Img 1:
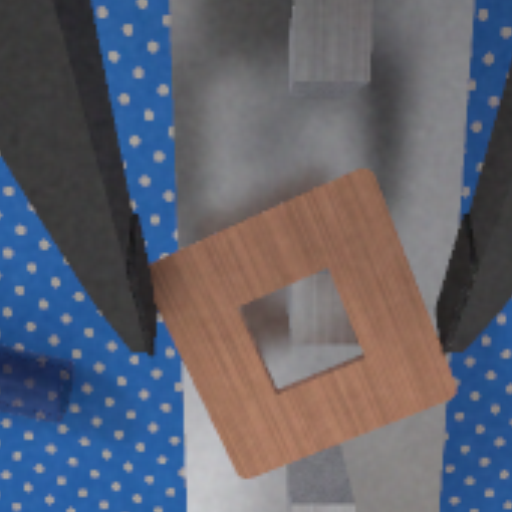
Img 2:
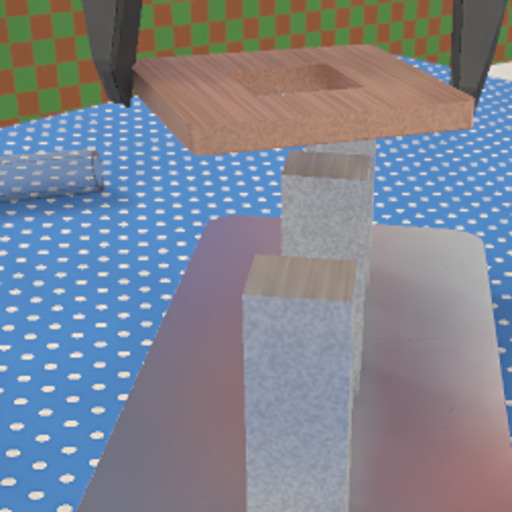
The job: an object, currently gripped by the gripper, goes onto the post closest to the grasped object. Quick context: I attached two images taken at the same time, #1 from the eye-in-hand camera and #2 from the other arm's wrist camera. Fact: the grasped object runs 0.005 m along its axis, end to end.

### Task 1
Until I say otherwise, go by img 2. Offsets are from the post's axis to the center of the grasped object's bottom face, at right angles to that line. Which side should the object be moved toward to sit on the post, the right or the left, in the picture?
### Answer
right
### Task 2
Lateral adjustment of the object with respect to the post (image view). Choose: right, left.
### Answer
Right
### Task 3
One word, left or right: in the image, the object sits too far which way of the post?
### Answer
left
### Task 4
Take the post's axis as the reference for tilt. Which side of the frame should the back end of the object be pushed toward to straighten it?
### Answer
Right
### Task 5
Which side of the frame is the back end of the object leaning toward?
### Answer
Left
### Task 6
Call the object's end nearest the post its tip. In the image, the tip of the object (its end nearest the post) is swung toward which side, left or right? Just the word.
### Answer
right
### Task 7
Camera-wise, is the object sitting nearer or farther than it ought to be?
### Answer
nearer
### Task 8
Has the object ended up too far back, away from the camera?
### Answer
No
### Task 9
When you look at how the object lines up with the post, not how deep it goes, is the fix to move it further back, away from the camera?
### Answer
Yes
